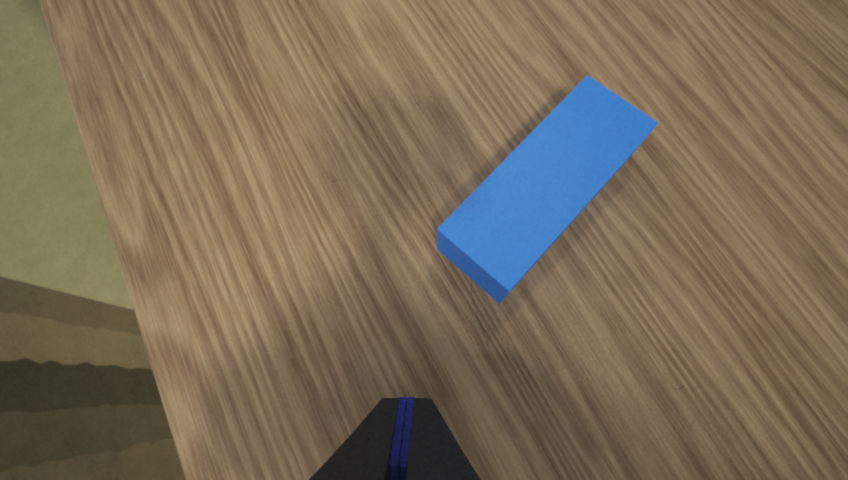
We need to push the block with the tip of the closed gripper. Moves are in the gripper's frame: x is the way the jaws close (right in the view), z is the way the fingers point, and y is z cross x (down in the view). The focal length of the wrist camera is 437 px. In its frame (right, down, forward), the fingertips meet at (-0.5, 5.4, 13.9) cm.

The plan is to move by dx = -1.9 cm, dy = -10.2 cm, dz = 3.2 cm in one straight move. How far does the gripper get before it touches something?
All the way

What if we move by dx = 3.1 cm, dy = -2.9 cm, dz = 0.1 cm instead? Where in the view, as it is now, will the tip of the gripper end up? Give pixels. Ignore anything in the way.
(508, 323)
